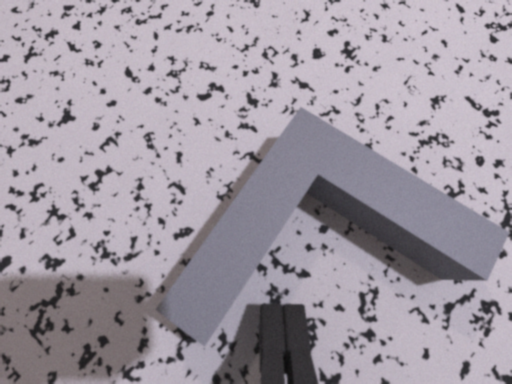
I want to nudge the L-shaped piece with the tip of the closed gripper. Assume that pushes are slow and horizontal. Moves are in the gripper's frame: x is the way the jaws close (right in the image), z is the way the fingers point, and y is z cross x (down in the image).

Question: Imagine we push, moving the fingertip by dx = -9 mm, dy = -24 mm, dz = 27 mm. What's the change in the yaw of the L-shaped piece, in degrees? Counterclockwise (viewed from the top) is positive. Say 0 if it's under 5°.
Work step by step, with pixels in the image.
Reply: The push goes from [281, 316] to [258, 218].
In the image, it goes mostly up.
The center of mass is at [316, 216]. Projected to the push's height, it's at [313, 219].
The push's line passes left of the center of mass.
Pushing up, left of the center of mass, turns it clockwise.
Answer: -22

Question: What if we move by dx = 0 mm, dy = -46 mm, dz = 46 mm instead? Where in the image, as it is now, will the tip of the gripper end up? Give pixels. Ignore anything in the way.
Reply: [281, 148]
